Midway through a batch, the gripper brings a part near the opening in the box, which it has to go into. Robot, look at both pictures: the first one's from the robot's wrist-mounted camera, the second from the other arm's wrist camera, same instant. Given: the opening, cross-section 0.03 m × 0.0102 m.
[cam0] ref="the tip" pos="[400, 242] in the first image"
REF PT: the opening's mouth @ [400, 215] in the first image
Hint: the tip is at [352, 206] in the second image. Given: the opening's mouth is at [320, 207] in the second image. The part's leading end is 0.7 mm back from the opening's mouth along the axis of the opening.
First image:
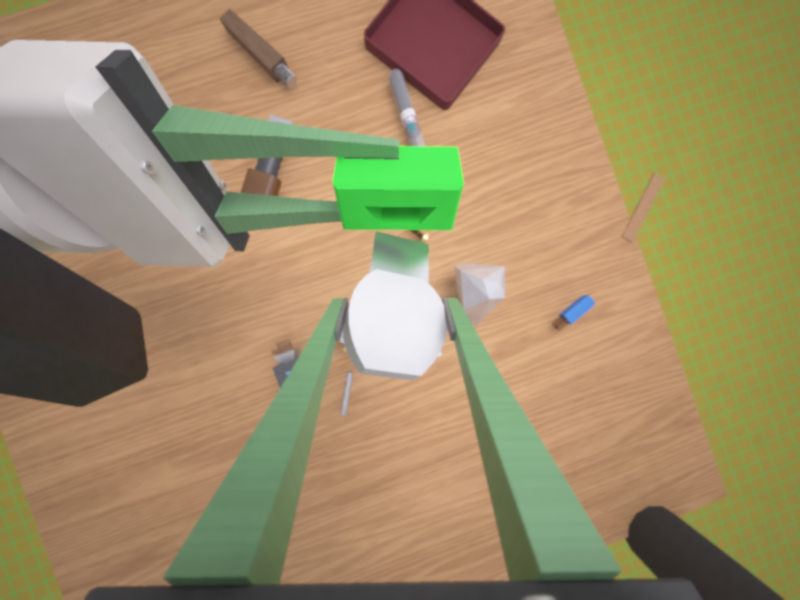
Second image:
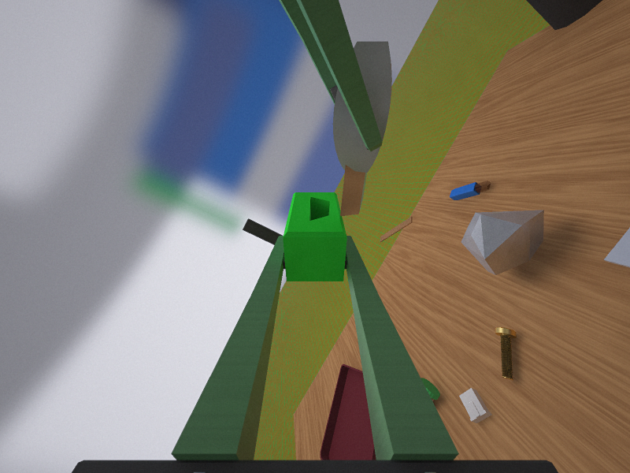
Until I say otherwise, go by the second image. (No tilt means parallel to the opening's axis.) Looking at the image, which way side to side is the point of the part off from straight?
Left
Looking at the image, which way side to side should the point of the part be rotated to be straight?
Right
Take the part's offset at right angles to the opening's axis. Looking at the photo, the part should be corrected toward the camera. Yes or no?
Yes
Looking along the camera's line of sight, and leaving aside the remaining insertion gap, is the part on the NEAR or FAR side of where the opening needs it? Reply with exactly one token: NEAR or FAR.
FAR
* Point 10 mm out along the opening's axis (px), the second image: [320, 188]
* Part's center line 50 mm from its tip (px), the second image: [368, 87]
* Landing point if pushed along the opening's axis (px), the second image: [352, 207]
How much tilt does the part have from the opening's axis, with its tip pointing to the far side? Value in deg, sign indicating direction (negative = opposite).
3
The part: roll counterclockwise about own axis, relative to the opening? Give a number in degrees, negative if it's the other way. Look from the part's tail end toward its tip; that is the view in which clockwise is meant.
-16
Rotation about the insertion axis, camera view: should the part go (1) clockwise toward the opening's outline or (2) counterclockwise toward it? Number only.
2
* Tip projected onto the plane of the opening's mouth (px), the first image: [400, 241]
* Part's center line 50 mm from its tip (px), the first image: [392, 343]
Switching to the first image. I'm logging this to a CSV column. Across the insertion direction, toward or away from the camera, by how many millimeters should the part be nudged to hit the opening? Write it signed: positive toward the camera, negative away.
16.4
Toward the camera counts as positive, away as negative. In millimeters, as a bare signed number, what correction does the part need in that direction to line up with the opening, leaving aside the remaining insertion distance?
16.4
